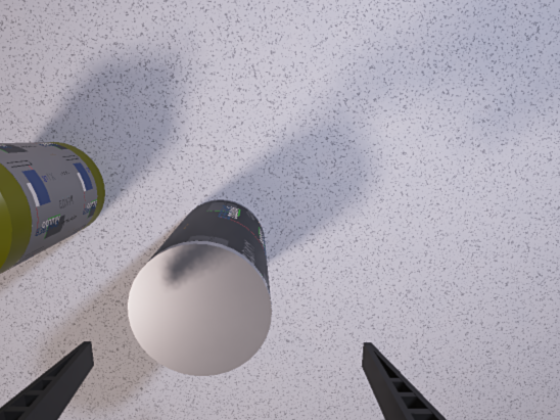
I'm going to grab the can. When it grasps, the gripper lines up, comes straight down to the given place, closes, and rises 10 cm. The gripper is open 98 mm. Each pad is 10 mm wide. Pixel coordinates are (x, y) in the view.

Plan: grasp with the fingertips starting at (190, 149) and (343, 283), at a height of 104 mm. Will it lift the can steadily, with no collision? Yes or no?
No
